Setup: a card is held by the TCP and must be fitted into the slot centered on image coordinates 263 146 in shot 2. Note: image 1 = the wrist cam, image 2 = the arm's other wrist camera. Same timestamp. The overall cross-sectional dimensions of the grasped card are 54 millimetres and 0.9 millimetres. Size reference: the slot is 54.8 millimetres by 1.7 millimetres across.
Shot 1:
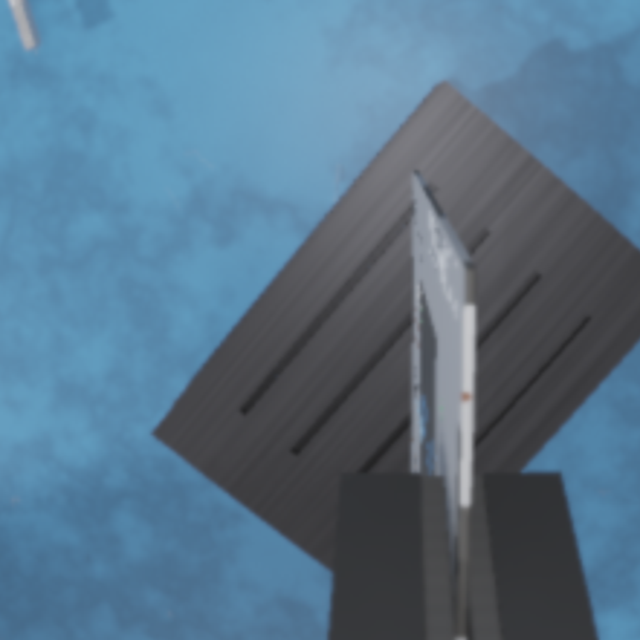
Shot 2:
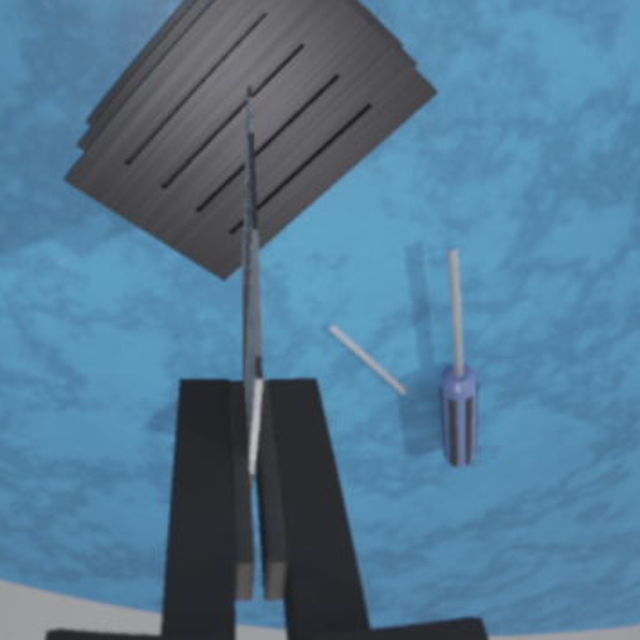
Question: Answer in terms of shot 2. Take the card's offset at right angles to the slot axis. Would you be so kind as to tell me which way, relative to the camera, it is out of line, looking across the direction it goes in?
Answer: Away from the camera
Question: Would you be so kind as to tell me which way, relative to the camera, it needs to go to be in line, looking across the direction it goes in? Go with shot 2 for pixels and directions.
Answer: Toward the camera
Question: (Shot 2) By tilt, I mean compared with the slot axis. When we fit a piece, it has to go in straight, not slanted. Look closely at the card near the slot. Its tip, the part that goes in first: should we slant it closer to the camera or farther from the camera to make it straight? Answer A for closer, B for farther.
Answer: A
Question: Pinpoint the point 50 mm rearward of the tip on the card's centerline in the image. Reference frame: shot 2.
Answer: x=248, y=326
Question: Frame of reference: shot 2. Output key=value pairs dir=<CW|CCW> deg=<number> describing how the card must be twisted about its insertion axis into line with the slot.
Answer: dir=CW deg=40
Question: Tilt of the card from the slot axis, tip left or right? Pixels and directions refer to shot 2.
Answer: Right
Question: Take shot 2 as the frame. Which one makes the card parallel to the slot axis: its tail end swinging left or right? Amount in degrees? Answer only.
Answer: Right, 2°
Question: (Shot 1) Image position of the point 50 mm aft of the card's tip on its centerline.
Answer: x=435, y=433
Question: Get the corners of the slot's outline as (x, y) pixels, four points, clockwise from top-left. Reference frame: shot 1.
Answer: x=481, y=229, x=488, y=235, x=298, y=453, x=292, y=448
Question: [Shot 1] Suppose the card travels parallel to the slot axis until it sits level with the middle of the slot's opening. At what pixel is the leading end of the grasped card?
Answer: x=414, y=316
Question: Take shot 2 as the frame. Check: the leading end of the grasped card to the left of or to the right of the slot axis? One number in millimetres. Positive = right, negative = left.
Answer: -5
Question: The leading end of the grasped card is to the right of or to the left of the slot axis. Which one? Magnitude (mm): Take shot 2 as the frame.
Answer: Left, 5 mm
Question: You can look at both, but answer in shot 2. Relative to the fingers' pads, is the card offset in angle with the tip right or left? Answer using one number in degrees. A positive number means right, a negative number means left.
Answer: 2
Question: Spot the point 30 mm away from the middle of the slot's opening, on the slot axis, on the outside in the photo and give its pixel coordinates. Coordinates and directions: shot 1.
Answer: x=385, y=391
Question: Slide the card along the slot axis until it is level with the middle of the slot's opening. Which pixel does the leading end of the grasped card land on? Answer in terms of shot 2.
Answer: x=244, y=163
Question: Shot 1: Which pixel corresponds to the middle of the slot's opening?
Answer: x=387, y=344
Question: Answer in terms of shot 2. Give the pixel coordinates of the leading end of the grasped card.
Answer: x=246, y=185
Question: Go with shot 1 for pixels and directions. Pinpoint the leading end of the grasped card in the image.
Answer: x=415, y=330
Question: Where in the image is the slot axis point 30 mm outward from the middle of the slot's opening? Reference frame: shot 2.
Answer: x=271, y=213
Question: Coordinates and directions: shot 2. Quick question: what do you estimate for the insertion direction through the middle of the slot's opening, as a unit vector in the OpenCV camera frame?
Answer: [0.00, -0.66, 0.75]
